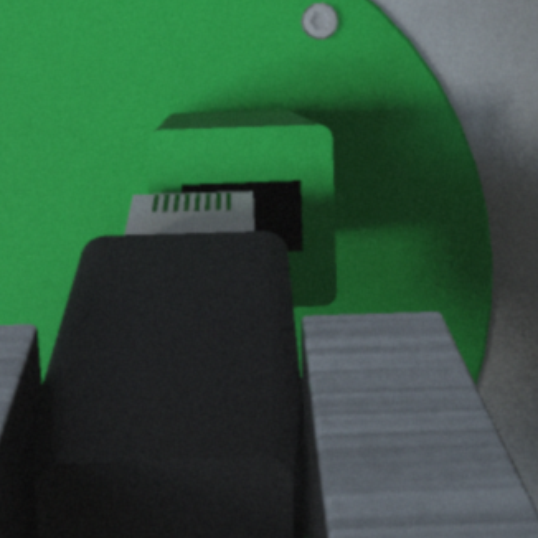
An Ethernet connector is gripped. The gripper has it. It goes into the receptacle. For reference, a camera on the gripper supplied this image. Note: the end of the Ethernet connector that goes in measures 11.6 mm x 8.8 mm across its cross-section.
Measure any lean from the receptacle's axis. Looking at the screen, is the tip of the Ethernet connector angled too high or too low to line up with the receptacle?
Too high
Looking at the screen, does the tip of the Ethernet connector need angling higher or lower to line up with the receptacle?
Lower
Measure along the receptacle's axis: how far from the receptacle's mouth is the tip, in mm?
Hard to tell when looking along the axis: roughly 0 to 9 mm. A side view would help.
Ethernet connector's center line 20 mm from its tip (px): (184, 343)
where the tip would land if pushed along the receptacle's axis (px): (194, 218)
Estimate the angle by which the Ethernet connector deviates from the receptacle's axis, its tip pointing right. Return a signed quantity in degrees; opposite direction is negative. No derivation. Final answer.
1.5
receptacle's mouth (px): (242, 217)
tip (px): (194, 222)
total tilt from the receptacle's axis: 19.4°
